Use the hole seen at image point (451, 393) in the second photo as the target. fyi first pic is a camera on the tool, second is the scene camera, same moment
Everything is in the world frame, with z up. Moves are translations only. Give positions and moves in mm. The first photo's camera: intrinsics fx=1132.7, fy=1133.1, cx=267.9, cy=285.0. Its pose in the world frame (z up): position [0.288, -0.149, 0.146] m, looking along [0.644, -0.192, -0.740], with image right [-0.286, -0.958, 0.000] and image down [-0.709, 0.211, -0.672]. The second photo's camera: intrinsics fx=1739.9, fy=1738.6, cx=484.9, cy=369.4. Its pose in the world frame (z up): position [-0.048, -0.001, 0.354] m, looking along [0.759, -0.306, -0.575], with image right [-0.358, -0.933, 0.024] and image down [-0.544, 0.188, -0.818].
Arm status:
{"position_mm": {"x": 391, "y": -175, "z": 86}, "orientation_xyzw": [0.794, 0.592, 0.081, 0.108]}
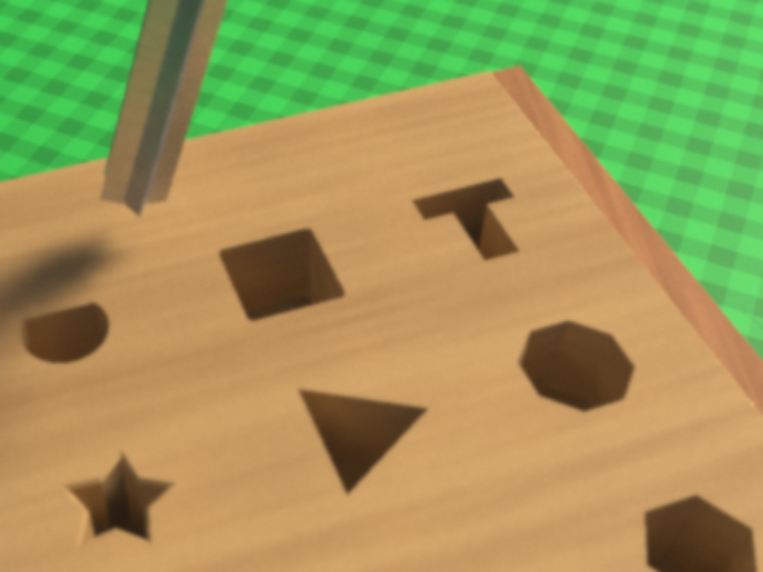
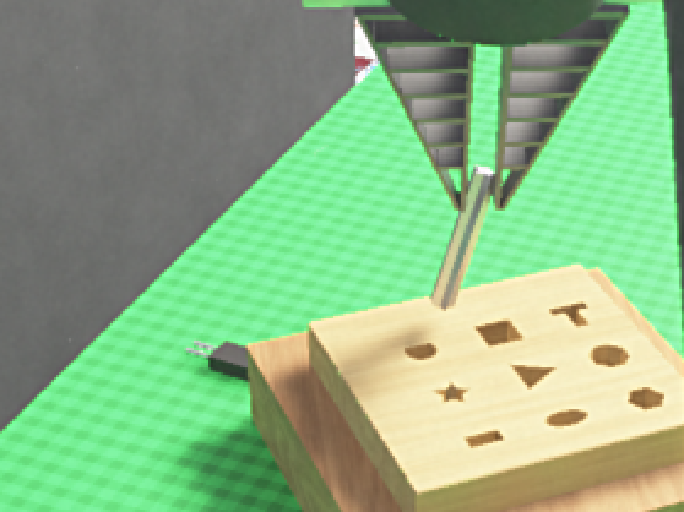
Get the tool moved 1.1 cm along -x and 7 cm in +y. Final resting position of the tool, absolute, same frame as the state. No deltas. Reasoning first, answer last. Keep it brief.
Now at {"x": 391, "y": -175, "z": 86}
Move by {"x": -11, "y": 70, "z": 0}
x: 391 - 11 = 380
y: -175 + 70 = -105
z: 86 + 0 = 86
So: {"x": 380, "y": -105, "z": 86}
